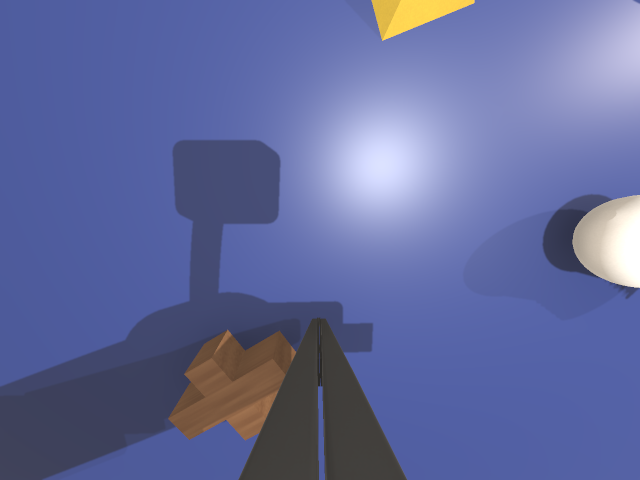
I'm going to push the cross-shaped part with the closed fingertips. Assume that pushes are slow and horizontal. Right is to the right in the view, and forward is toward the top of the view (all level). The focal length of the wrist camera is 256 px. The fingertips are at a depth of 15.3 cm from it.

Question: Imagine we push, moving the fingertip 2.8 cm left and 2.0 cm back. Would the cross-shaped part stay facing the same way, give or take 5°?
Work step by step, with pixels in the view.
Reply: The push goes from (319, 329) to (273, 358).
In the view, it goes mostly left.
The center of mass is at (236, 383). Projected to the push's height, it's at (237, 379).
The push's line passes through the center of mass.
Pushing left, through the center of mass, slides it with almost no turn.
Answer: Yes

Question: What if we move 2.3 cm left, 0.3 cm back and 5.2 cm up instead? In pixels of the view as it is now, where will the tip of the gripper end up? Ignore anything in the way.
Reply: (264, 410)

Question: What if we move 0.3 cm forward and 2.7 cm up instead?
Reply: (319, 355)

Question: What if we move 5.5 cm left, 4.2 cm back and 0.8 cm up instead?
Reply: (228, 399)

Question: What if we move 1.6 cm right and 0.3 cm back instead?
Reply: (345, 334)
